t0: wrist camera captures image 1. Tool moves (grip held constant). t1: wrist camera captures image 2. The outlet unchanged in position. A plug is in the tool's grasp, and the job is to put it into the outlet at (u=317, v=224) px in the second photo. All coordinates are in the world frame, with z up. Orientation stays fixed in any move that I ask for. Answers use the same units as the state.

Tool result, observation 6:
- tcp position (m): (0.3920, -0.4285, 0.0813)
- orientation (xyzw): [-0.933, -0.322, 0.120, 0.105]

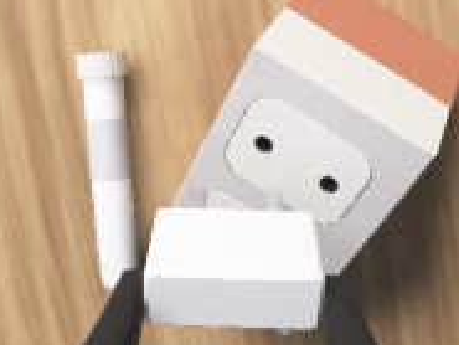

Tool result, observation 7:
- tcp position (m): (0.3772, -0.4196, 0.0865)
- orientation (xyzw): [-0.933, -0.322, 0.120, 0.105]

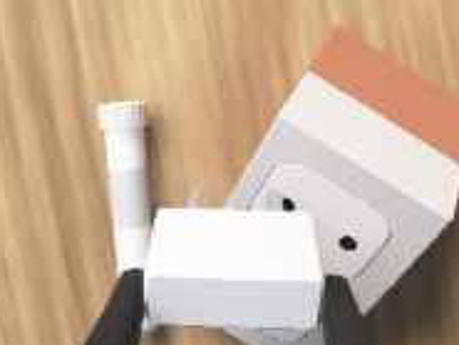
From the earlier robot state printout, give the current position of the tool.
(0.3772, -0.4196, 0.0865)
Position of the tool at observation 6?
(0.3920, -0.4285, 0.0813)
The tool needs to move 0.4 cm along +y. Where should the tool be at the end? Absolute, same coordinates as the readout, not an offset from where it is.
(0.3772, -0.4156, 0.0865)
